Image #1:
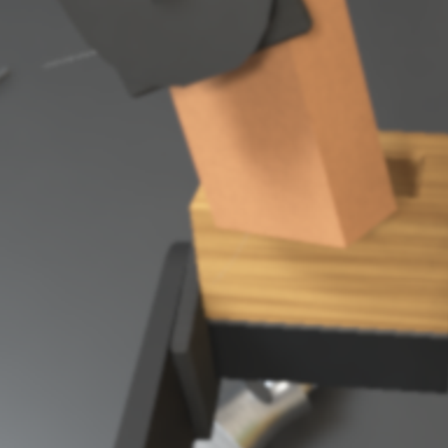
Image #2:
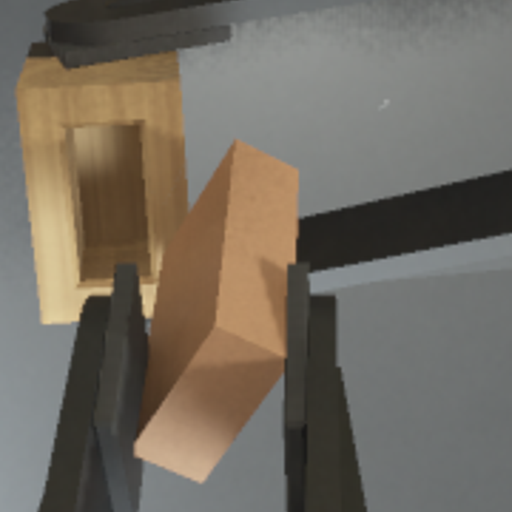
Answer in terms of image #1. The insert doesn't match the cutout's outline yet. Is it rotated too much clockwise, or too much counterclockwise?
It's rotated too much clockwise.
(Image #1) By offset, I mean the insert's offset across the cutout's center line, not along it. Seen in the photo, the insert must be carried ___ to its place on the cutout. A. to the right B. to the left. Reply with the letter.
A
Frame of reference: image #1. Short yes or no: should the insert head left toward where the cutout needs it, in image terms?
No
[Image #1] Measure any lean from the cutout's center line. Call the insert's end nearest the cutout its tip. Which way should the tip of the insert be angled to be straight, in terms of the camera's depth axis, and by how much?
Away from the camera, 10°
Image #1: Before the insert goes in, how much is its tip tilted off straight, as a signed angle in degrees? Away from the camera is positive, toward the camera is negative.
-10°
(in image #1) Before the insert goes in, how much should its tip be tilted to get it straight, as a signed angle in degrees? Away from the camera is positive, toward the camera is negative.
+10°
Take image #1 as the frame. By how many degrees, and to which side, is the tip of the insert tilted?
12° to the right
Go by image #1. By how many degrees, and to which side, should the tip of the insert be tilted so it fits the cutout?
12° to the left
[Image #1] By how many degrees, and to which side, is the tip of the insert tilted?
12° to the right
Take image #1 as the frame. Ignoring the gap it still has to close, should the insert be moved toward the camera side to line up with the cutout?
No
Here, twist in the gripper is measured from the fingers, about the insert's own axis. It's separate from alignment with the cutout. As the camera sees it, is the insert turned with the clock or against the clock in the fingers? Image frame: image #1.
with
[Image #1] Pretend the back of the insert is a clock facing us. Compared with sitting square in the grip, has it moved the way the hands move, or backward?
It has moved the way the hands move, 31°.
